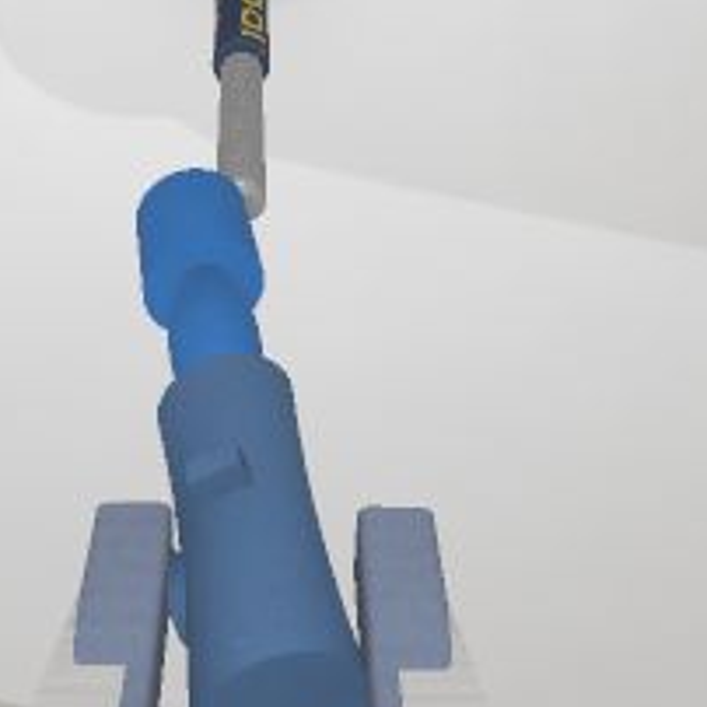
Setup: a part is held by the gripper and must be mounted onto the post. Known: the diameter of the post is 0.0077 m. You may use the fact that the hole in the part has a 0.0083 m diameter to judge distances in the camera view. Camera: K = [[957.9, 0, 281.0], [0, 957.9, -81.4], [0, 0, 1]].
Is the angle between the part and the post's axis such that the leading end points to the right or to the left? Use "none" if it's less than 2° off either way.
left
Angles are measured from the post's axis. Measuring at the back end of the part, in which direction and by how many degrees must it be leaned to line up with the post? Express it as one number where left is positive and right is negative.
+9°
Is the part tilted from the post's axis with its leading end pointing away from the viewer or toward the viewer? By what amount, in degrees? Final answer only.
1° toward
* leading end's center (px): (191, 213)
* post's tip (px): (240, 207)
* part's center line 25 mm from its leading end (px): (214, 342)
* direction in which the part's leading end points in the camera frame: [-0.20, -0.35, 0.92]
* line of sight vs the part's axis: 38°
